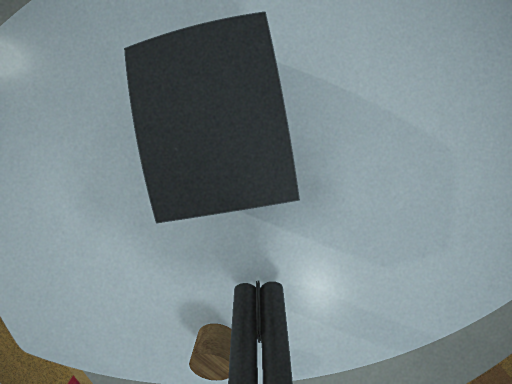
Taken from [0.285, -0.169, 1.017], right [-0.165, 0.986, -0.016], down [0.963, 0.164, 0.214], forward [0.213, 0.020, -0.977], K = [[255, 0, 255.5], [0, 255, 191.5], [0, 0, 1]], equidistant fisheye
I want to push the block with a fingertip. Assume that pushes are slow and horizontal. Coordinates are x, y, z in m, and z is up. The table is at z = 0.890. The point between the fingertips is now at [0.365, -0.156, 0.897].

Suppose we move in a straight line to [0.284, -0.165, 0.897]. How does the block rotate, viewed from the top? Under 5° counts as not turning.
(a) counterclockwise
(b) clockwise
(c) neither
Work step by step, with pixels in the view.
The push goes from [258, 287] to [269, 135].
In the view, it goes mostly up.
The center of mass is at [218, 120]. Projected to the push's height, it's at [224, 123].
The push's line passes right of the center of mass.
Pushing up, right of the center of mass, turns it counterclockwise.
Answer: a

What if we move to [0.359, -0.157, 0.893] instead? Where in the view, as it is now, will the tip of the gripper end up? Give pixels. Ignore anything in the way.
[259, 275]

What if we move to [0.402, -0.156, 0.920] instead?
[246, 360]
